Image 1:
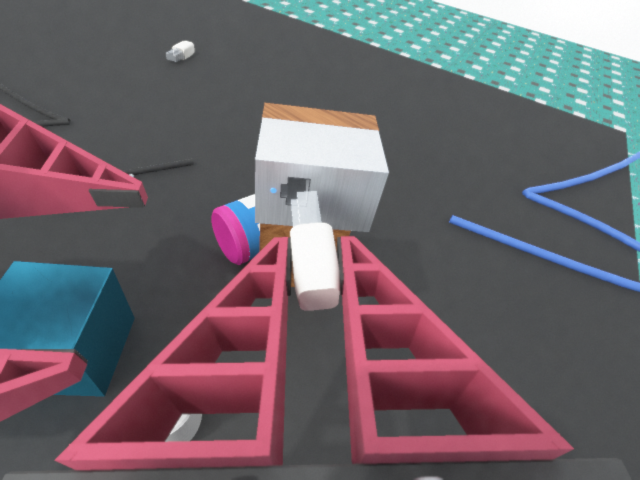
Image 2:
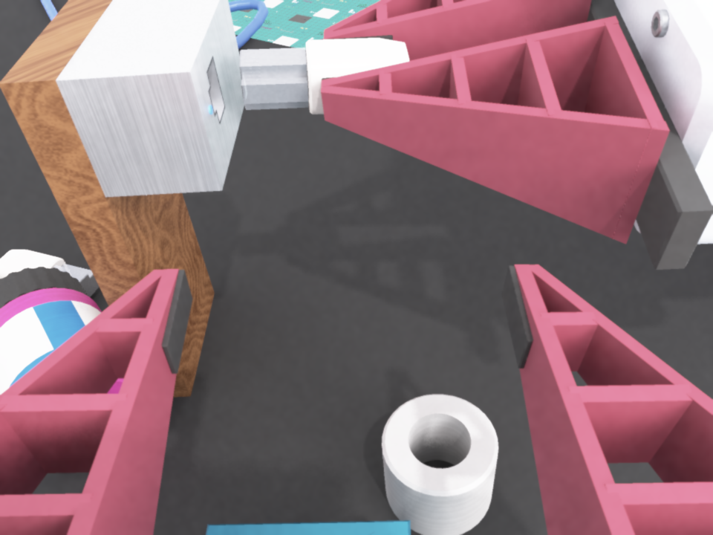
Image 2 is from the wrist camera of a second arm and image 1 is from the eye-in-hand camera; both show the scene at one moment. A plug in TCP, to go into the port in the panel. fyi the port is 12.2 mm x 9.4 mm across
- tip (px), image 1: (307, 203)
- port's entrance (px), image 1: (297, 192)
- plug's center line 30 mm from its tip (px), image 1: (316, 276)
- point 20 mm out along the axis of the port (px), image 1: (296, 232)
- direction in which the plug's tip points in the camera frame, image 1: [-0.11, -0.79, 0.61]
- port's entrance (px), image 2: (216, 90)
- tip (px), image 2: (242, 80)
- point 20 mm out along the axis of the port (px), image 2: (303, 84)
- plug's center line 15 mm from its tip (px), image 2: (307, 78)
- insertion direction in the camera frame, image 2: [-1.00, 0.05, 0.06]
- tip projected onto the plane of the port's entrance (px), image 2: (218, 82)
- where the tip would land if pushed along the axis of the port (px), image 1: (307, 192)
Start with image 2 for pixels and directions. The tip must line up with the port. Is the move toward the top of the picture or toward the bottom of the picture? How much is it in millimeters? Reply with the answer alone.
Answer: down, 2 mm
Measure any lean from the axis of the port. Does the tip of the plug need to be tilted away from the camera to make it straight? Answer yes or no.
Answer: yes
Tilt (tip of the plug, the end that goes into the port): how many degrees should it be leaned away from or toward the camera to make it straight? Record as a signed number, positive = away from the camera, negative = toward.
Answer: 7°
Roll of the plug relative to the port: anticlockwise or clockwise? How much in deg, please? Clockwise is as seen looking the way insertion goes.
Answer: anticlockwise, 8°
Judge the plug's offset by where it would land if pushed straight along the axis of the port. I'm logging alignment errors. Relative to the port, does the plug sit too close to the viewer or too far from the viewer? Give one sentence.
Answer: It sits too far from the viewer.
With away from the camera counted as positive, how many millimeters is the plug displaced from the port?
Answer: 3 mm
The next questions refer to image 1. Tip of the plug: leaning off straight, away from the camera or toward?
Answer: Toward
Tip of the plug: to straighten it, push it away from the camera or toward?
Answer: Away
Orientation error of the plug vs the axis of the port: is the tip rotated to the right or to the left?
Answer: left
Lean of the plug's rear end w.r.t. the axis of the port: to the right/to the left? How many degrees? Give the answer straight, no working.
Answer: right, 6°
